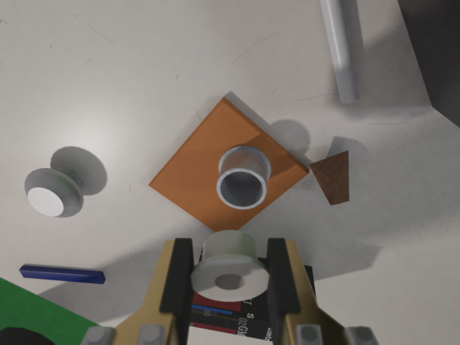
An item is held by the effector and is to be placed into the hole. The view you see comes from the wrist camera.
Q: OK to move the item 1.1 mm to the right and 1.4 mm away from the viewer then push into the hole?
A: Not yet. Tilt the item's tail end 8 deg to the left and 7 deg toward the viewer, pivoting on its leading end. Then make that move, and slide it straight in.
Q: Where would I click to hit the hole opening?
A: (241, 189)
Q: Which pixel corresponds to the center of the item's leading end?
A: (230, 247)
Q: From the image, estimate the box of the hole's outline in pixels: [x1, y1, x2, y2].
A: [220, 171, 262, 206]
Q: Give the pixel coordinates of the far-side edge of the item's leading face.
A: (227, 262)
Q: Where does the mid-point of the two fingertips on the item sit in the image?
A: (230, 258)
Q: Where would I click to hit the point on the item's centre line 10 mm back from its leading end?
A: (230, 267)
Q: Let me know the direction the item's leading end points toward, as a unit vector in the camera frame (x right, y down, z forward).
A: [0.00, -0.64, 0.77]
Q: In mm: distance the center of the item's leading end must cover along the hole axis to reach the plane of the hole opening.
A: 45.2 mm
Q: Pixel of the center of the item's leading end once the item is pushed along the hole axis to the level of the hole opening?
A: (239, 187)
